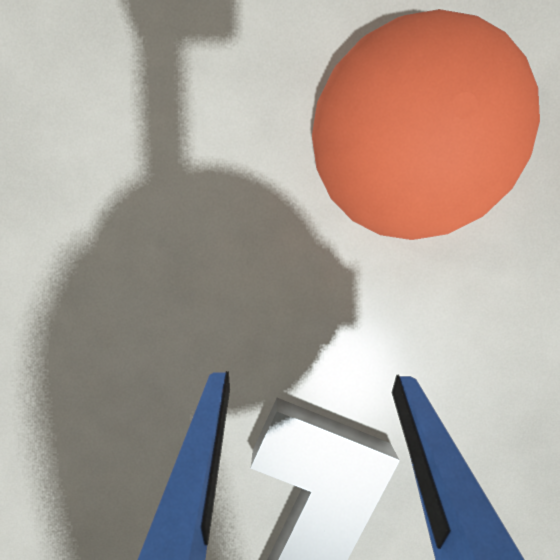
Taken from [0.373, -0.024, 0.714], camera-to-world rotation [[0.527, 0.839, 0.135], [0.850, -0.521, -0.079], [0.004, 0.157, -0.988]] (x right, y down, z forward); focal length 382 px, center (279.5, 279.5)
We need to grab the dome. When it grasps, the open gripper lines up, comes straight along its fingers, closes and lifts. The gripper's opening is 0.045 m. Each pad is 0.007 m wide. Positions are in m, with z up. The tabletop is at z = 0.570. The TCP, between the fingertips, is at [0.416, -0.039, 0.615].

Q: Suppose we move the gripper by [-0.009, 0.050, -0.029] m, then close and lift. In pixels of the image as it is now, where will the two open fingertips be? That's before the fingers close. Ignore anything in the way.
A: [350, 247] and [484, 250]

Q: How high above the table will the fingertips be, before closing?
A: 0.016 m

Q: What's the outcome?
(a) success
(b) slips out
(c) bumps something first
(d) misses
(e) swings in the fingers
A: d

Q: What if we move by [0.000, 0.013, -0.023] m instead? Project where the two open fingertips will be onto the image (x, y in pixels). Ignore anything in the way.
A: [272, 330] and [408, 333]
